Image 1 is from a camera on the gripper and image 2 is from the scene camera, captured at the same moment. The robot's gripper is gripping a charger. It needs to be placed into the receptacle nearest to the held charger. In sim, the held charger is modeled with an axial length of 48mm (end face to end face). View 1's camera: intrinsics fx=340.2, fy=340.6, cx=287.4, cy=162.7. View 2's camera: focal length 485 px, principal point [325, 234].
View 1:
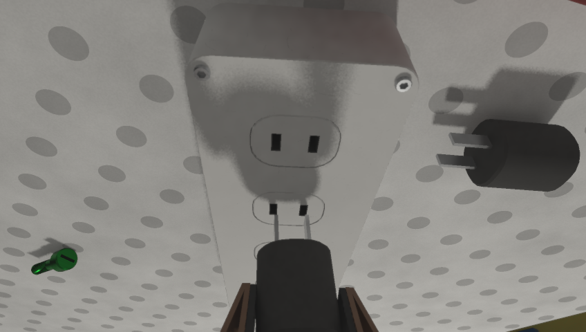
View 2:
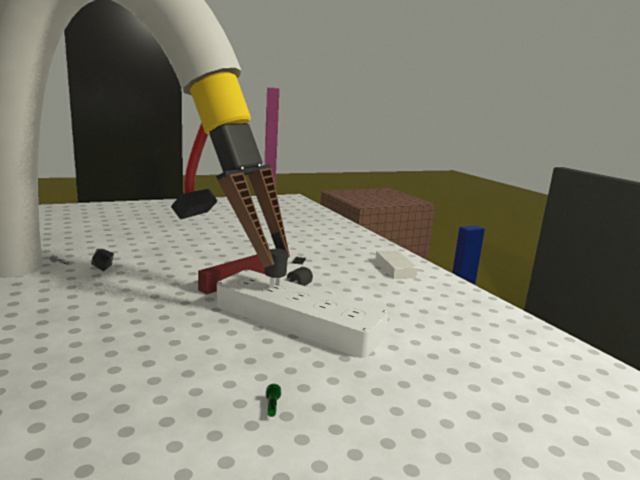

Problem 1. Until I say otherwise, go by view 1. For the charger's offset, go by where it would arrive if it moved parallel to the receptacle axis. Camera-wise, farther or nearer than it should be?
Farther
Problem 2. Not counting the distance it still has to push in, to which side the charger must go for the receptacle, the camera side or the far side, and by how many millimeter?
To the camera side, 1.4 mm.
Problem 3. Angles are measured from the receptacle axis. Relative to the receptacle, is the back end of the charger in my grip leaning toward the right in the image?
Yes
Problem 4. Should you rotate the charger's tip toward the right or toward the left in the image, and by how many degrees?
Toward the right, 3°
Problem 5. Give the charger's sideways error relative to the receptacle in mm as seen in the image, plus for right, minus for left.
+1.2 mm
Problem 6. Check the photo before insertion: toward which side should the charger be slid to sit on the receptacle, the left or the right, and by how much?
The left, 1.2 mm
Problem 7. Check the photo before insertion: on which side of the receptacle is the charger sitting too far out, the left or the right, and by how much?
The right, 1.2 mm
